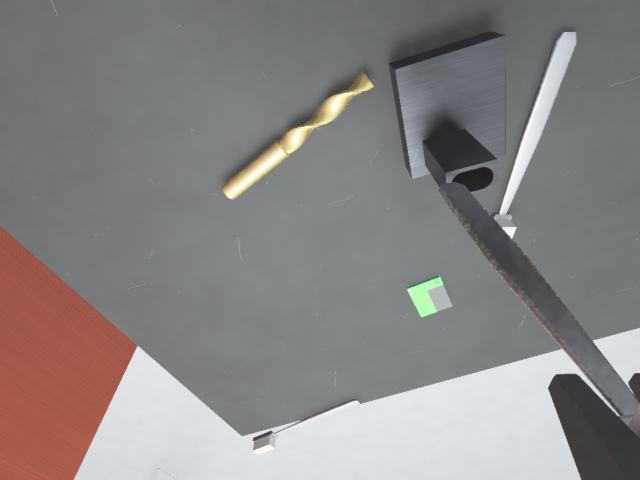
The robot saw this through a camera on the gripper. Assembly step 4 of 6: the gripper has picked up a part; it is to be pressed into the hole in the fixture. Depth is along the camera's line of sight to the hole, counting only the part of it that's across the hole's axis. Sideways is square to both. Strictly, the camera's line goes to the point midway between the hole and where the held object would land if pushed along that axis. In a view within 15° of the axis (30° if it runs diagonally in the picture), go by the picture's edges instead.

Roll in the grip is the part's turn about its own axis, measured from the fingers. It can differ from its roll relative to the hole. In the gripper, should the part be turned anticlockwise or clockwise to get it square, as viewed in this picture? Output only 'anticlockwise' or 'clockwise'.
clockwise
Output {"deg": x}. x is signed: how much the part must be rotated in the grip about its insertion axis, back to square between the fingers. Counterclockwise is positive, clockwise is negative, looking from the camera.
{"deg": -10}
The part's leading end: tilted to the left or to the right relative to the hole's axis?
left
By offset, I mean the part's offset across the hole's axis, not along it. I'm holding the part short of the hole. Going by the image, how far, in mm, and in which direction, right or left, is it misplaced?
8.4 mm, left
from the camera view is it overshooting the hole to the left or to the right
to the left
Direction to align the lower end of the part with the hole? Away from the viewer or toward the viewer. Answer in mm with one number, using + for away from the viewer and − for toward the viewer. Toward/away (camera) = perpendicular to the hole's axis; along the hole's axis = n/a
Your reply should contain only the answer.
+8.3
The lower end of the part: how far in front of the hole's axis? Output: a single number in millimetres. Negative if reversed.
+8.3
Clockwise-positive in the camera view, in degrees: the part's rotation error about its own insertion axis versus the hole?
6°
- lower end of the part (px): (447, 185)
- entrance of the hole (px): (472, 180)
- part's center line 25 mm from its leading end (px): (473, 216)
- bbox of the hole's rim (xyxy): [450, 167, 493, 194]
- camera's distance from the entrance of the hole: 17.0 cm
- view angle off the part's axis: 34 degrees
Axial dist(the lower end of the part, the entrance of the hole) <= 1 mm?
no
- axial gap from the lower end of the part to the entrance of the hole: 4.9 mm
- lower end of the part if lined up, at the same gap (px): (476, 186)
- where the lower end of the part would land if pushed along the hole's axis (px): (444, 180)
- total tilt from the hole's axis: 3 degrees
